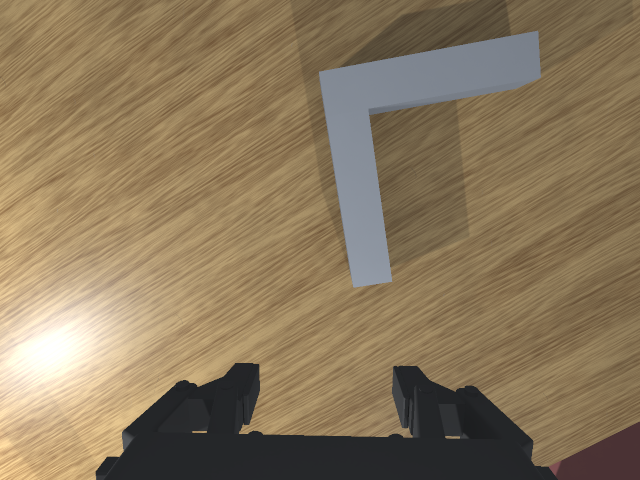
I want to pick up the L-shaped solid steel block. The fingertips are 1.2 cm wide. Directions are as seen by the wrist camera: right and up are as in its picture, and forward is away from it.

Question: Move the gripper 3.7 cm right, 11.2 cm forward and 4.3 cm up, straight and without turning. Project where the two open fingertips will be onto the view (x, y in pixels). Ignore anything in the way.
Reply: (338, 255) and (412, 256)

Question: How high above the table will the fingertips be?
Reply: 4.9 cm

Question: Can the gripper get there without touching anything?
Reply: Yes

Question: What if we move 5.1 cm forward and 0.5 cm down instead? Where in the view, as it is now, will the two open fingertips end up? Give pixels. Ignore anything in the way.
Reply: (275, 350) and (373, 352)

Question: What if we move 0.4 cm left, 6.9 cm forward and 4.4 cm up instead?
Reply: (273, 256) and (362, 257)

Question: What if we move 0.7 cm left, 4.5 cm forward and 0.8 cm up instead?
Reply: (261, 329) and (361, 331)

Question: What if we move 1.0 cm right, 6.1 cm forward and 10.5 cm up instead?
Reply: (295, 148) and (388, 149)
